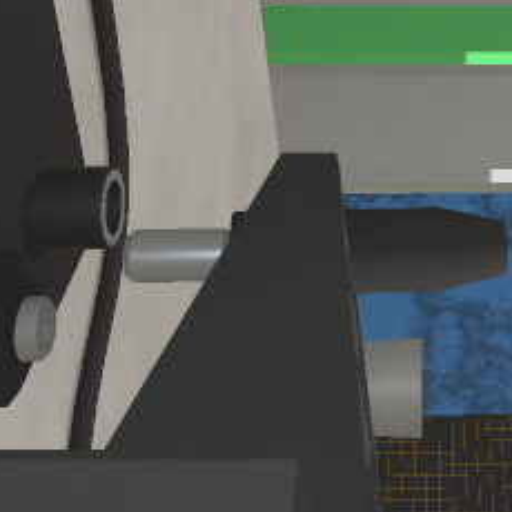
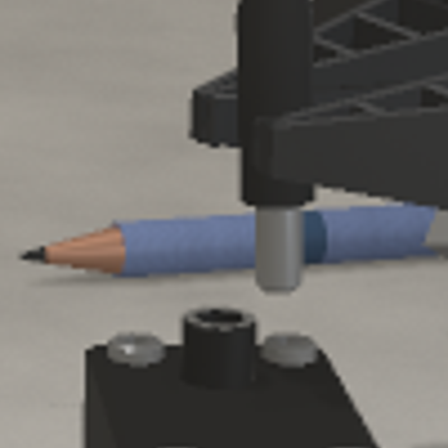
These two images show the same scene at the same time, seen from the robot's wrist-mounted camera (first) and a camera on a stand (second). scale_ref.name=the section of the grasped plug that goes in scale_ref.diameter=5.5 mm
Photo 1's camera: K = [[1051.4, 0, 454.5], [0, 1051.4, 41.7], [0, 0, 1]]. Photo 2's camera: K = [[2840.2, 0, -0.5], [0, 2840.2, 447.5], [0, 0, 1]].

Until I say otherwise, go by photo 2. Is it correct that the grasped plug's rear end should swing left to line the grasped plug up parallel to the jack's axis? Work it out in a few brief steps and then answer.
Leading end at (279, 289)
30 mm back along its center line: (275, 38)
If it were straight, that would be at (294, 39)
The difference has a component of 19.6 px left
At about 8.74 px/mm, that's 19.6 / 8.74 = 2.2 mm
Its rear end leans asin(2.2 / 30) = 4° that way, so its leading end points right
So: No
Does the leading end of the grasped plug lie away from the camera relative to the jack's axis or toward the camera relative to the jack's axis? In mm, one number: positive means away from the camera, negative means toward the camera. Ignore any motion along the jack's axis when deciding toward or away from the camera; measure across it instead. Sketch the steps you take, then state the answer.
Photo 2: leading end at (279, 289), jack at (219, 317)
Photo 1: leading end at (126, 256), jack at (113, 207)
Let g be the gap along the axis, d the offset away from photo 2's camera, and s the offset to the right in photo 2
s ≈ 6.8 mm
In photo 2 it looks 3.6 mm out along the axis: 0.96 g + 0.3 d = 3.6
In photo 1 it looks 5.1 mm across the axis (down is positive): 0.89 d + 0.46 s = 5.1
Solving: g = 3.1 mm, d = 2.2 mm
So: 2.2
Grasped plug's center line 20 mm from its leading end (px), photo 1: (319, 251)
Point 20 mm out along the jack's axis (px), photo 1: (295, 206)
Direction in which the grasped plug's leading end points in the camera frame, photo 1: [-1.00, 0.01, -0.09]
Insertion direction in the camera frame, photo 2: [-0.03, 0.94, 0.34]
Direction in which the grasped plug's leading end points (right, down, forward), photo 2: [0.05, 0.95, 0.32]
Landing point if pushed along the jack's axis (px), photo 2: (277, 315)
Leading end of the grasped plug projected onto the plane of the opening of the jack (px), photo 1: (96, 256)
